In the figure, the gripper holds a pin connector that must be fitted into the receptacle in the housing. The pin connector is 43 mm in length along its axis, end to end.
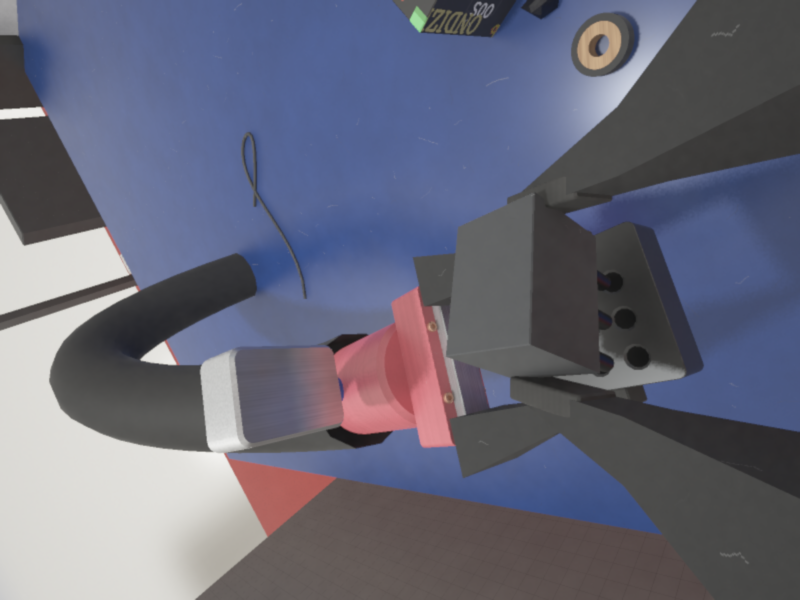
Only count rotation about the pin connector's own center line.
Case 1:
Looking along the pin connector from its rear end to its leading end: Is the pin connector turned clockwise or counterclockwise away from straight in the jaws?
Counterclockwise
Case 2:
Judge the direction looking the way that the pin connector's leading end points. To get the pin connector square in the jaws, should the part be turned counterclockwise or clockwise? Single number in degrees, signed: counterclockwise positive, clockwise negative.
-11
